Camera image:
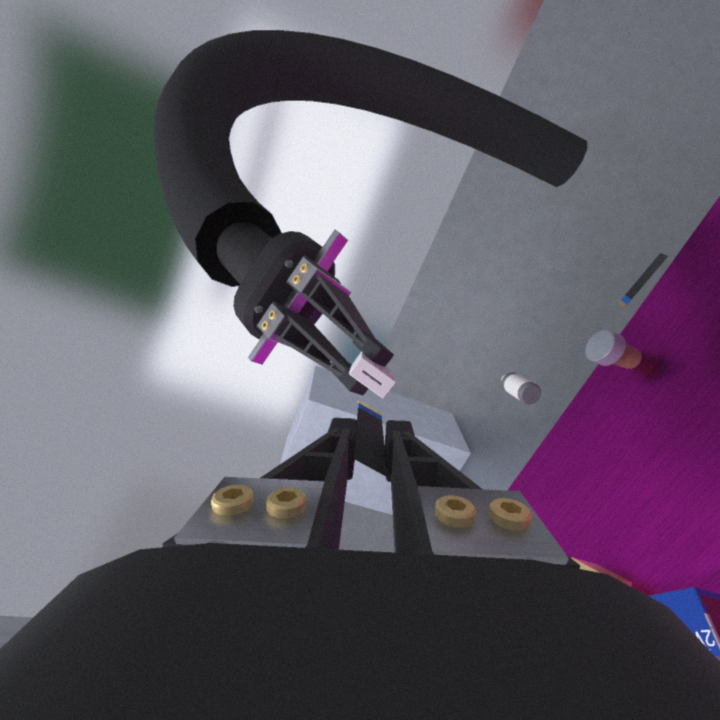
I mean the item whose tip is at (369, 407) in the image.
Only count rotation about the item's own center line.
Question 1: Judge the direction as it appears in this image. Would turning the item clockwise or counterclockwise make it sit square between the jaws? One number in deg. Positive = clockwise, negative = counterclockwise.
-28
